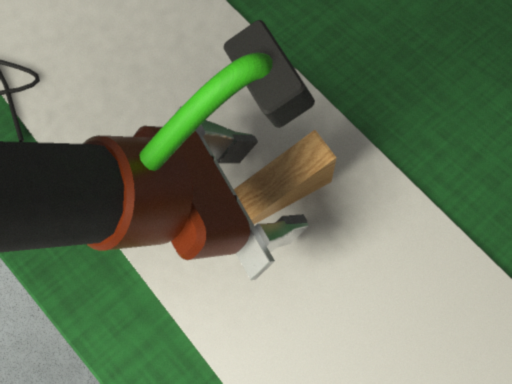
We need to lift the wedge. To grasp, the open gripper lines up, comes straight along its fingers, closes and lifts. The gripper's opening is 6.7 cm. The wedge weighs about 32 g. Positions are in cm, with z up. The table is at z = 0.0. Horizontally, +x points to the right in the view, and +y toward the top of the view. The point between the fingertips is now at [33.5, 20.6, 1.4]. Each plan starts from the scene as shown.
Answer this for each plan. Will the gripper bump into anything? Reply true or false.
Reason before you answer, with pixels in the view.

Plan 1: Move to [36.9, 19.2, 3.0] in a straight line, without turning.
Path of the gripper's tip: [270, 187] to [318, 195]
Height above the table: 1.4 cm to 3.0 cm
After 2.7 cm, a finger hits the wedge at [280, 154].
Answer: true

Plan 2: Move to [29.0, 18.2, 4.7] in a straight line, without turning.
Path of the gripper's tip: [270, 187] to [205, 197]
Height above the table: 1.4 cm to 4.7 cm
Nothing is in the way.
Answer: false
